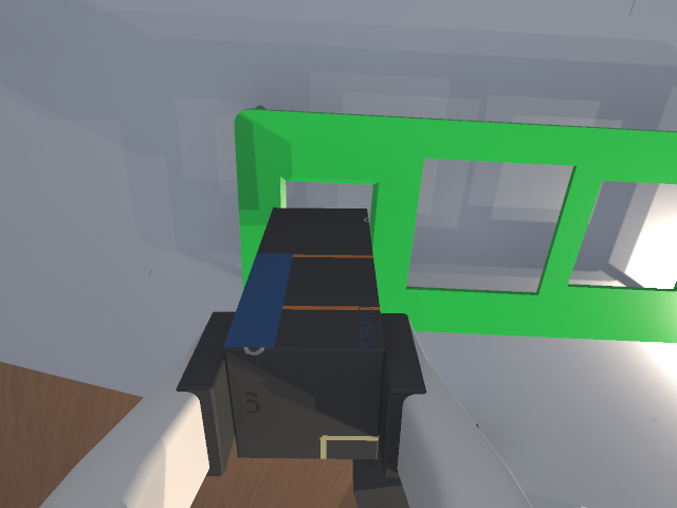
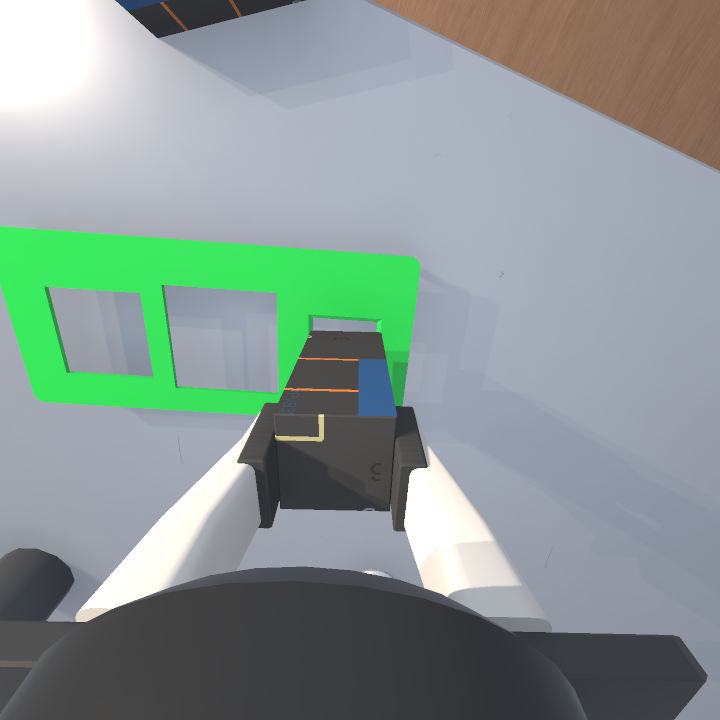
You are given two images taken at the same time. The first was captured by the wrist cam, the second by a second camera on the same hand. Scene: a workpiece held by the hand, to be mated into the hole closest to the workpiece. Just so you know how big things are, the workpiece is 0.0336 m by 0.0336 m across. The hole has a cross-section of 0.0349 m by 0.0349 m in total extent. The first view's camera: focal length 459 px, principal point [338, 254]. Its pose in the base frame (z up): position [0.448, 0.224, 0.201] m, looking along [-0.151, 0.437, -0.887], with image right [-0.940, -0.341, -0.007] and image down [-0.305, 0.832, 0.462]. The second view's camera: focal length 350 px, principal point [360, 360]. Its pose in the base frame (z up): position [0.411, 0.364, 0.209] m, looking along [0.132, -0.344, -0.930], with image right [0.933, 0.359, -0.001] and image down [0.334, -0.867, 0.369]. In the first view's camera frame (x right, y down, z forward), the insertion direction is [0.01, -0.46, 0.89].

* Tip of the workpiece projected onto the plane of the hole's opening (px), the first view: [322, 226]
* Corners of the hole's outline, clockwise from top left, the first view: [285, 181], [373, 185], [366, 263], [285, 259]
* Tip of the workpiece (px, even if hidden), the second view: [345, 363]
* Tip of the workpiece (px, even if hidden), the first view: [320, 249]
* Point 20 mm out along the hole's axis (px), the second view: [341, 364]
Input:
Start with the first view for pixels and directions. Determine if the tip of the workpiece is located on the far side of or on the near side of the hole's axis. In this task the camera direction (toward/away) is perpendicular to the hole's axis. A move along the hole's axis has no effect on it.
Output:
Far side
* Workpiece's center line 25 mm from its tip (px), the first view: [317, 284]
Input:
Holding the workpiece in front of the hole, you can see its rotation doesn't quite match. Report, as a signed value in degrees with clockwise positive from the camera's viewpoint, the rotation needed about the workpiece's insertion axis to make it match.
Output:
+2 degrees
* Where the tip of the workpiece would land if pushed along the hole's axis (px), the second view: [347, 349]
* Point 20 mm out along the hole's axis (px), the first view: [326, 245]
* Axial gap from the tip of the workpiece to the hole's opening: 21 mm
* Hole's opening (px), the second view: [343, 350]
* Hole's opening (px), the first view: [327, 224]
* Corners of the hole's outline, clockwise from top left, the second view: [312, 318], [377, 322], [372, 381], [311, 377]
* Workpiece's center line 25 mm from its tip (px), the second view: [343, 385]
